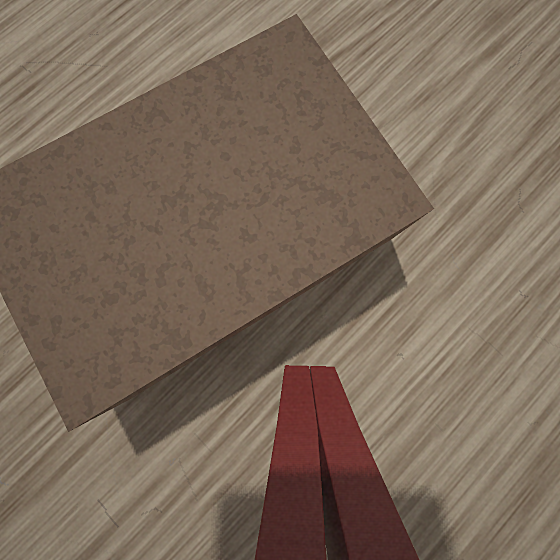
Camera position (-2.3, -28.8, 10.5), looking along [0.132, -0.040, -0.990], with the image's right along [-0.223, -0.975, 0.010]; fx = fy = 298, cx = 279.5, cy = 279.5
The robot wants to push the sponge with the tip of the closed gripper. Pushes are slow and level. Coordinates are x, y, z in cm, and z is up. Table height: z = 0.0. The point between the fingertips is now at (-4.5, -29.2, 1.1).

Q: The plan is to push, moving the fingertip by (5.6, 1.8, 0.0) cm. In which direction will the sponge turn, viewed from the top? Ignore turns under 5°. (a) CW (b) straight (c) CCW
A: b

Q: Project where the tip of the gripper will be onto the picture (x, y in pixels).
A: (215, 226)

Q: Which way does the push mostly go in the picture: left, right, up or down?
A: up

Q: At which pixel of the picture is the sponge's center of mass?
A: (207, 220)

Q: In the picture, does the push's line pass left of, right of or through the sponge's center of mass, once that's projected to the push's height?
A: Through it

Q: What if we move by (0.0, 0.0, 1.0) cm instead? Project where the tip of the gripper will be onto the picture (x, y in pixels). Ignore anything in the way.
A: (311, 396)

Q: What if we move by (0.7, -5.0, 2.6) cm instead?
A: (528, 331)
